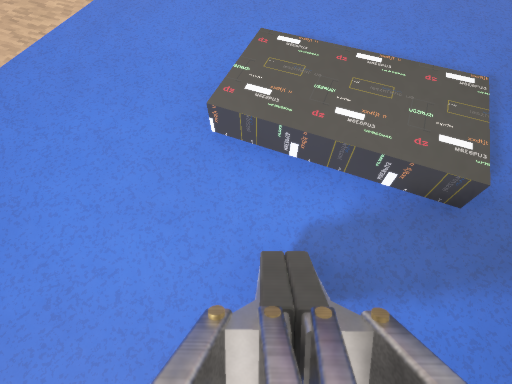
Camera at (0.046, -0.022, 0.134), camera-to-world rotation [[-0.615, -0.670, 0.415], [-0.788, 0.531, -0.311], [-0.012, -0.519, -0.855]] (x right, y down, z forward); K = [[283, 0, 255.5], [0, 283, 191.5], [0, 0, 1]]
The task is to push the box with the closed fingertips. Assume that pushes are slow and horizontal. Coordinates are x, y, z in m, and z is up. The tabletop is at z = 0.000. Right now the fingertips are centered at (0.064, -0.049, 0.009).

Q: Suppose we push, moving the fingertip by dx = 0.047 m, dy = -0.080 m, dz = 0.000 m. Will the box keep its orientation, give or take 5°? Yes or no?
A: Yes

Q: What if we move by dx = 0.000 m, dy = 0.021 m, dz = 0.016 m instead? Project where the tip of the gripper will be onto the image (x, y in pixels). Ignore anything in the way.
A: (242, 305)
